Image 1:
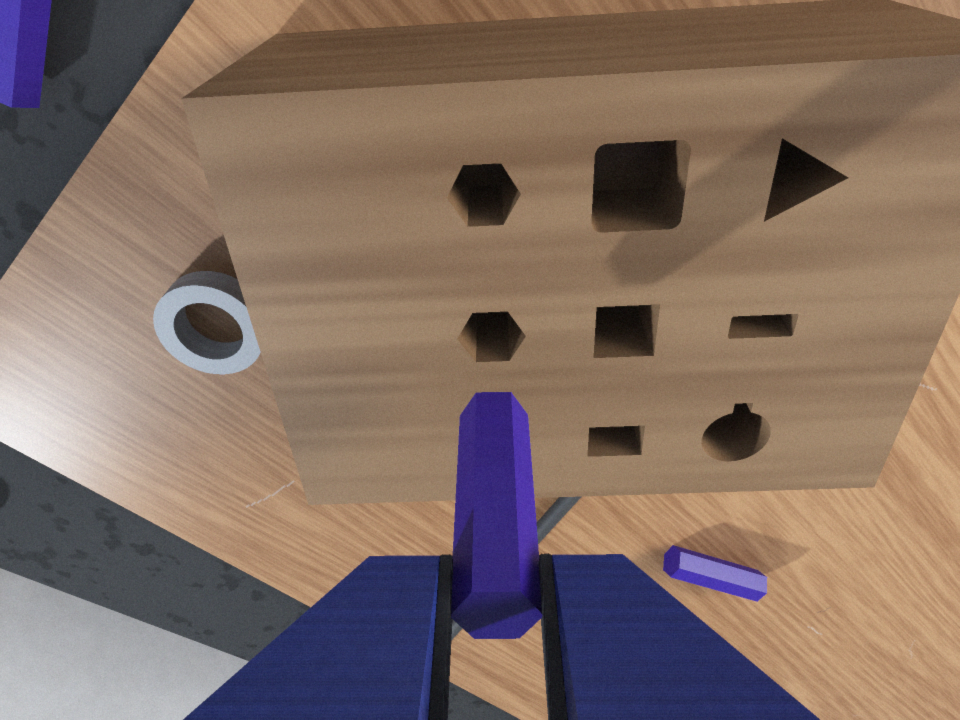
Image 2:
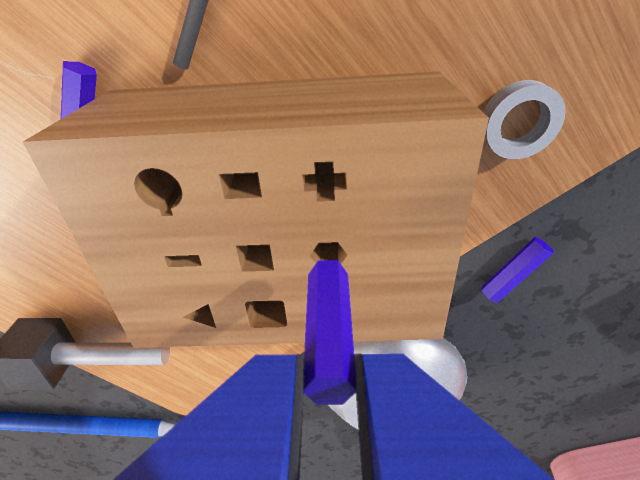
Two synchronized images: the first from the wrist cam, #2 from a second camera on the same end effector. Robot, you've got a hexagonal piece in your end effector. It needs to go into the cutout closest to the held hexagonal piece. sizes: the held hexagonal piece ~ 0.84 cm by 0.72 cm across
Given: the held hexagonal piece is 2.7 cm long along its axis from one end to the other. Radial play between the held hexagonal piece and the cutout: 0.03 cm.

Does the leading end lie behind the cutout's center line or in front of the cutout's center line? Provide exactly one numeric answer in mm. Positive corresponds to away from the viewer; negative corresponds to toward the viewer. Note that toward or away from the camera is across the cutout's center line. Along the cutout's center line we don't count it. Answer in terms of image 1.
3.9

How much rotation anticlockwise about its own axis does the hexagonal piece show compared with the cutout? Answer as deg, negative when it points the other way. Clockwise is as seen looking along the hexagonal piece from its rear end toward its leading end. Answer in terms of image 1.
-1.9

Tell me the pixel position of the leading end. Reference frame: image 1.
[493, 415]

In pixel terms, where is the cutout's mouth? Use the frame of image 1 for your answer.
[491, 337]

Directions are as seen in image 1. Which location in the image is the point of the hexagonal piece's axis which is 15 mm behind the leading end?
[495, 510]

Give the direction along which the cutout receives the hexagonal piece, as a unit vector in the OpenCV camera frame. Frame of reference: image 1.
[0.01, -0.59, 0.81]

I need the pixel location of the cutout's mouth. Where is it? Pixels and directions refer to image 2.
[328, 255]

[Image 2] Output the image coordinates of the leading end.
[328, 273]

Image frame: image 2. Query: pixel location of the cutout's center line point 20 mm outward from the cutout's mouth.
[329, 318]

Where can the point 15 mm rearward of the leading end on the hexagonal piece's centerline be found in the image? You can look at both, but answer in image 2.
[328, 329]

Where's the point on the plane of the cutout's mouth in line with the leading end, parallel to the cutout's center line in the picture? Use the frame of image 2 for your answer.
[327, 242]

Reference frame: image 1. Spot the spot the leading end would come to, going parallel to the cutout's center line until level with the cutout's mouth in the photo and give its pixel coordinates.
[493, 361]

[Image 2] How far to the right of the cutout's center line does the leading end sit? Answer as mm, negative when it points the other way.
-0.2
